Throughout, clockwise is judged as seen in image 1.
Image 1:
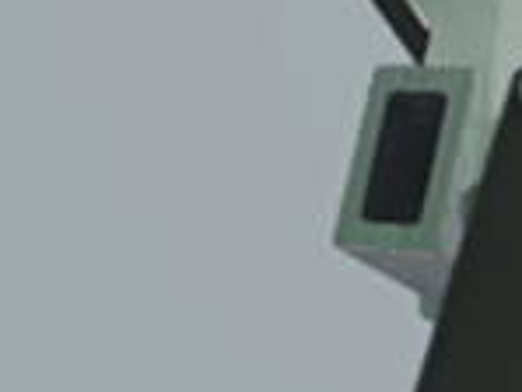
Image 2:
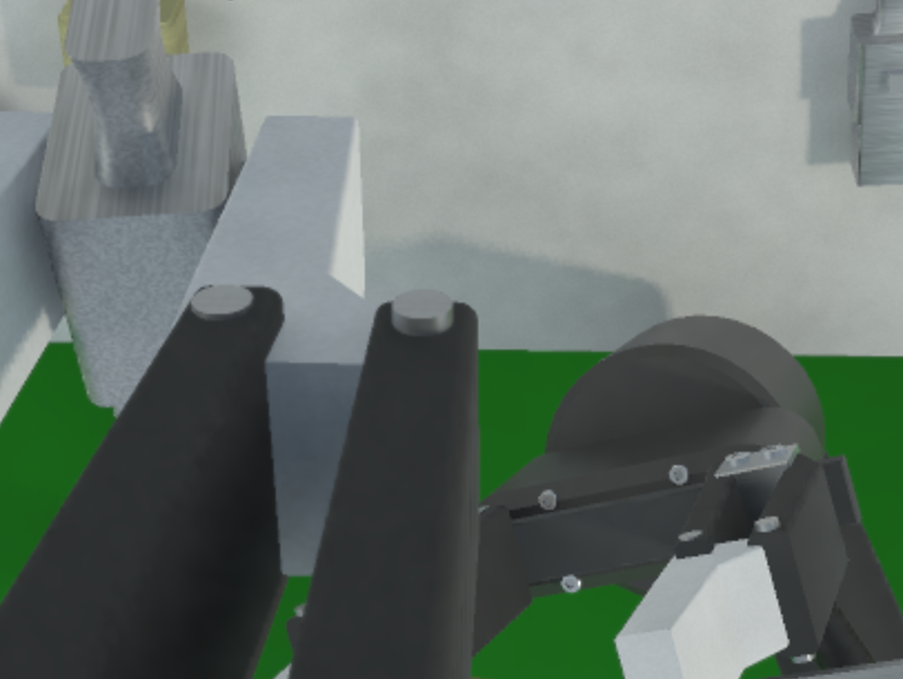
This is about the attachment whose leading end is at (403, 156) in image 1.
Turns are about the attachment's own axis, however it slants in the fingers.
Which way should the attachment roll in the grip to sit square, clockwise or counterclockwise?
counterclockwise

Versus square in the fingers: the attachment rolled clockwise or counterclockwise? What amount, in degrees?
7.7° clockwise

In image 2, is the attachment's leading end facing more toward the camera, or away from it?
away
